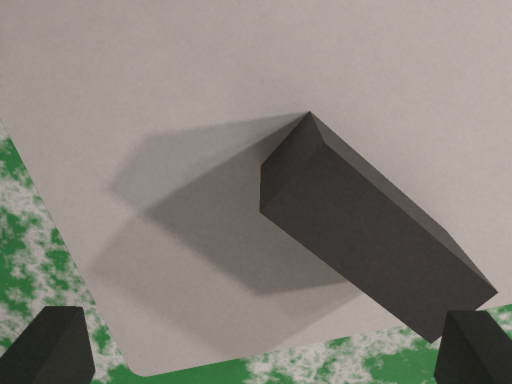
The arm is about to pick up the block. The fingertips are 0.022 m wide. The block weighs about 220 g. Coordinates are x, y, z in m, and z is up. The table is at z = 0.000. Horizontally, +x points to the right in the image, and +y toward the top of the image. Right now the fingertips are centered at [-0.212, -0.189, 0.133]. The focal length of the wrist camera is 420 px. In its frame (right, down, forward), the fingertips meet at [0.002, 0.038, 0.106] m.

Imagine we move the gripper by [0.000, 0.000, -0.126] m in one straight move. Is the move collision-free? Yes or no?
No
